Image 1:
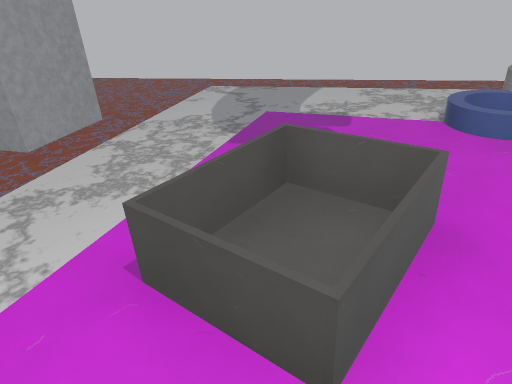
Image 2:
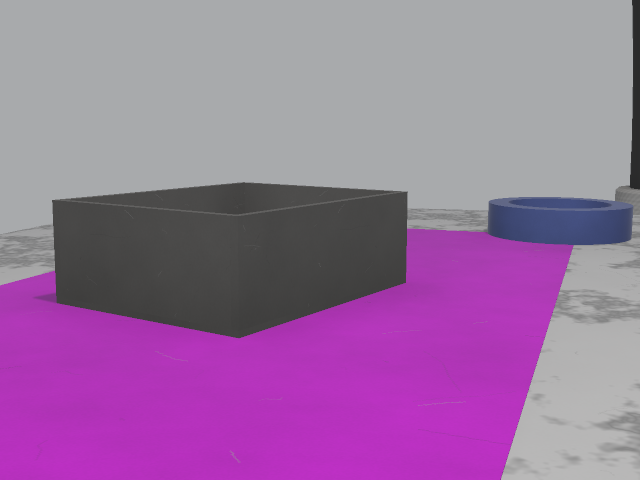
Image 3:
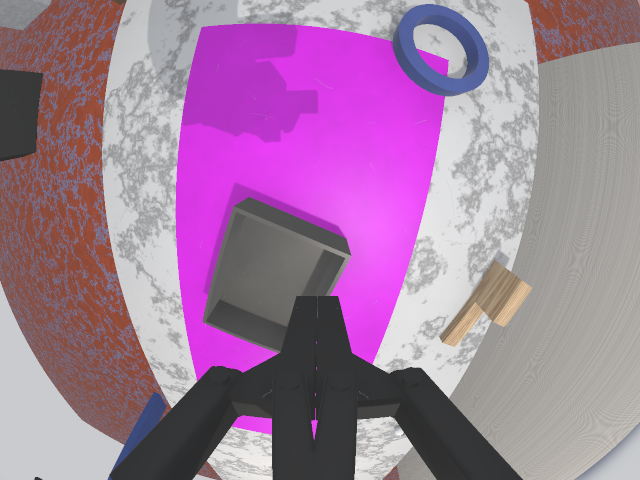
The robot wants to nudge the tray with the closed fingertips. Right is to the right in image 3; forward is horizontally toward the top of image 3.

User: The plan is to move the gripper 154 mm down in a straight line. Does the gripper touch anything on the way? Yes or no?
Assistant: No
